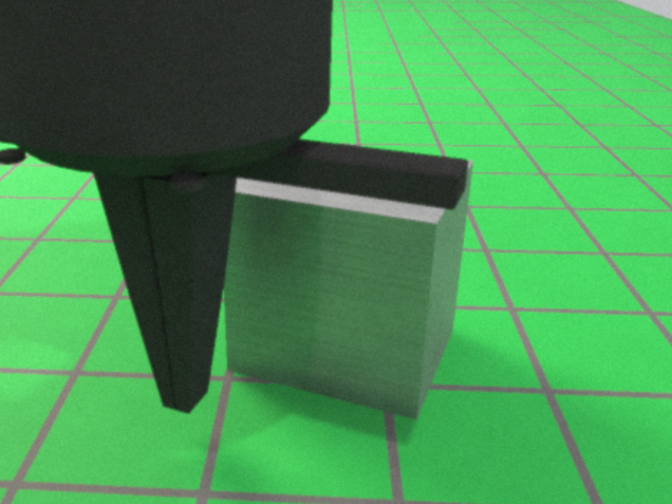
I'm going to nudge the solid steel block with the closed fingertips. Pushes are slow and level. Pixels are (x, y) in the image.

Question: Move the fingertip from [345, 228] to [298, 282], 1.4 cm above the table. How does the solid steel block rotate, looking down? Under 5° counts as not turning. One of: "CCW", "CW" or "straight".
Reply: CCW
